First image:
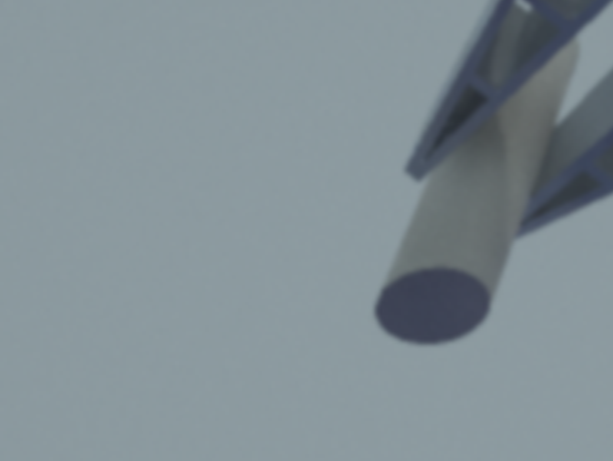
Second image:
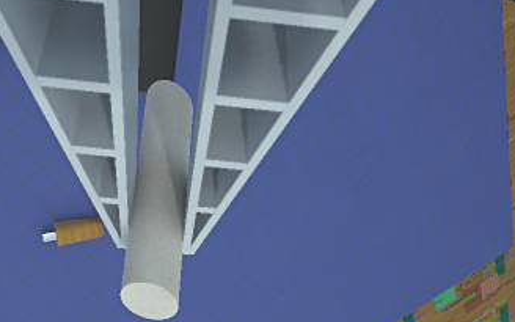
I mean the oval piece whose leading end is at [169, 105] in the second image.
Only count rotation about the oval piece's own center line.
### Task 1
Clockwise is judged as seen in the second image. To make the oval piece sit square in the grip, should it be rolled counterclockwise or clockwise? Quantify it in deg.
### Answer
18 degrees clockwise
